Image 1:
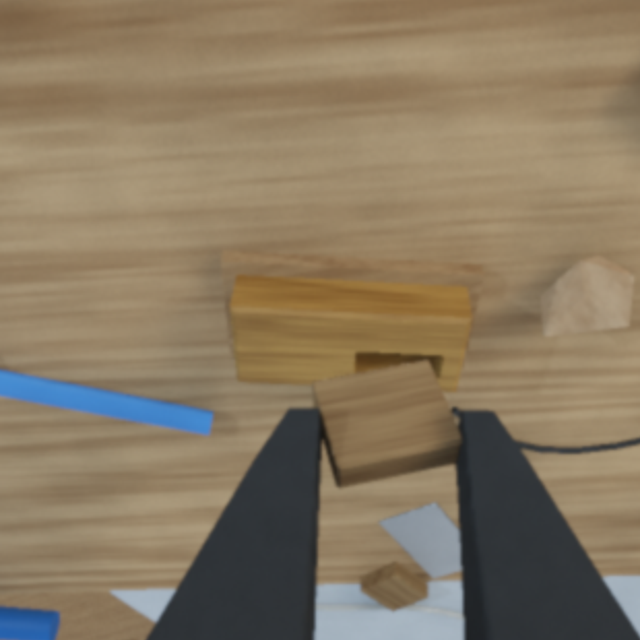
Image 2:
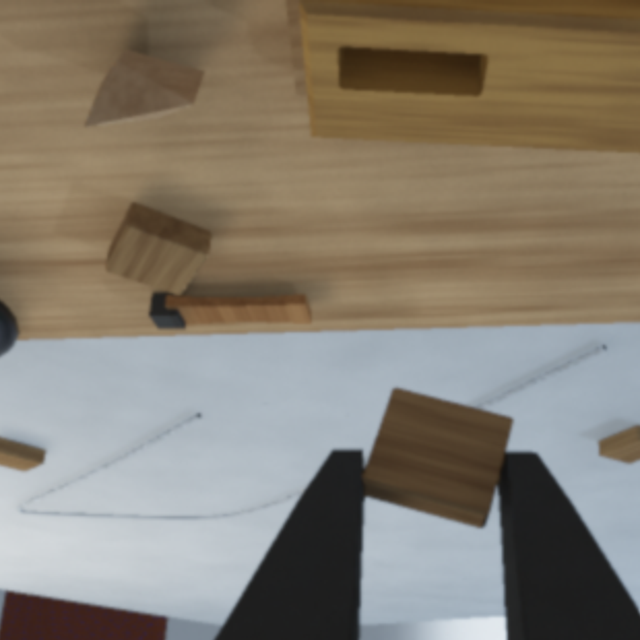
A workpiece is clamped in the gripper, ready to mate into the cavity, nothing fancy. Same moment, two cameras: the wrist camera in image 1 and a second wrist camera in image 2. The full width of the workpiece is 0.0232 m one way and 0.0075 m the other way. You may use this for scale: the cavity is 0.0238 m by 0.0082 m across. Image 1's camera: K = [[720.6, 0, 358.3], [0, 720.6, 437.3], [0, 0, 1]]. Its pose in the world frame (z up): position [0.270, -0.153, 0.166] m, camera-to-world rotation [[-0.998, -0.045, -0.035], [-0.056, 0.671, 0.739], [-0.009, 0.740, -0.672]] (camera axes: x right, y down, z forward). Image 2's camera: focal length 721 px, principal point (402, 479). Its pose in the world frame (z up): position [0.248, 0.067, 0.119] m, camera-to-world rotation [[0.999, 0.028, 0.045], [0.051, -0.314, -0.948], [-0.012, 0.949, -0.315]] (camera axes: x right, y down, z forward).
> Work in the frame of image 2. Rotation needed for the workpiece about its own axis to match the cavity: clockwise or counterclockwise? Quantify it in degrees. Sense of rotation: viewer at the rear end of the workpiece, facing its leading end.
Clockwise, 3°
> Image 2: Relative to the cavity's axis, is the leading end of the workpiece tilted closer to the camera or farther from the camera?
Farther
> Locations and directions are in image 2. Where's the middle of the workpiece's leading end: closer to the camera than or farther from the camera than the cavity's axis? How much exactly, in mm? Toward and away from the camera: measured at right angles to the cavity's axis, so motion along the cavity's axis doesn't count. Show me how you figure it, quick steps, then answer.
Image 2: leading end at (452, 410), cavity at (412, 72)
Image 1: leading end at (369, 381), cavity at (398, 364)
Let g be the gap along the axis, d the offset away from image 2's camera, and s the offset to the right in image 2
s ≈ 6.9 mm
In image 2 it looks 55.5 mm out along the axis: 0.67 g + 0.74 d - 0.03 s = 55.5
In image 1 it looks 2.9 mm out along the axis: 0.67 g - 0.74 d - 0.02 s = 2.9
Solving: g = 43.8 mm, d = 35.6 mm
=> Farther, 35.6 mm
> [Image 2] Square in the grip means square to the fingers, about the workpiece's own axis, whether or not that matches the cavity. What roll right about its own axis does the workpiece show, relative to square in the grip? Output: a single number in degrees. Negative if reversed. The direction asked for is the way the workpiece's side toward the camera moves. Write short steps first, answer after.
Across its leading end, its midline runs from (396, 395) to (508, 425)
Square in the fingers, that would run from (396, 396) to (508, 424)
So it's rolled about 1° right
=> 1
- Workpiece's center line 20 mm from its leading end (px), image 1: (399, 464)
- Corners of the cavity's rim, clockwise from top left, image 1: (355, 351), (444, 355), (440, 378), (353, 373)
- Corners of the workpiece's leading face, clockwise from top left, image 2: (396, 386), (511, 416), (506, 432), (396, 404)
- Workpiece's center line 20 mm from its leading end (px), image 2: (423, 503)
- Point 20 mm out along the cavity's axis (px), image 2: (411, 173)
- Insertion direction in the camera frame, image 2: [0.01, -0.95, 0.31]
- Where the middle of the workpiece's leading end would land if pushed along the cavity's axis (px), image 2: (450, 216)
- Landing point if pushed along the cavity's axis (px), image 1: (369, 252)
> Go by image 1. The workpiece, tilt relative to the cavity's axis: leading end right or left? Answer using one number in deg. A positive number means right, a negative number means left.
-15
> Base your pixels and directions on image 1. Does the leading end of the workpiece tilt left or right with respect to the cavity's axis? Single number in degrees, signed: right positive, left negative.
-15
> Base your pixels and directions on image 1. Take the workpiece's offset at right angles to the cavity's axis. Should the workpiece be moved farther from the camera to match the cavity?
Yes
